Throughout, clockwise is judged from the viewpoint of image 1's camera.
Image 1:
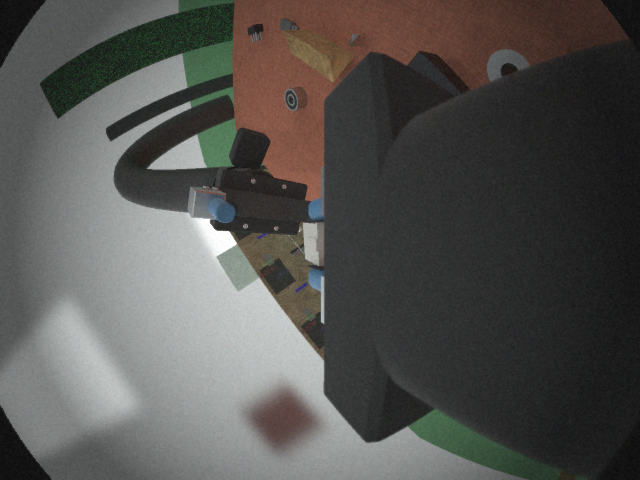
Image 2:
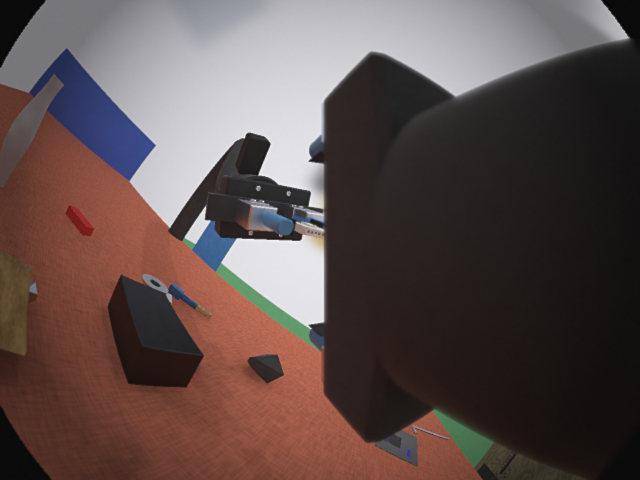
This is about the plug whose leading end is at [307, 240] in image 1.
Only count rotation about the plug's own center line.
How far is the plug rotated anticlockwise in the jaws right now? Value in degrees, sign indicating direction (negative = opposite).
+6

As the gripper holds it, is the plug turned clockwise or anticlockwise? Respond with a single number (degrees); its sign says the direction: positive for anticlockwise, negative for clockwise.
+6
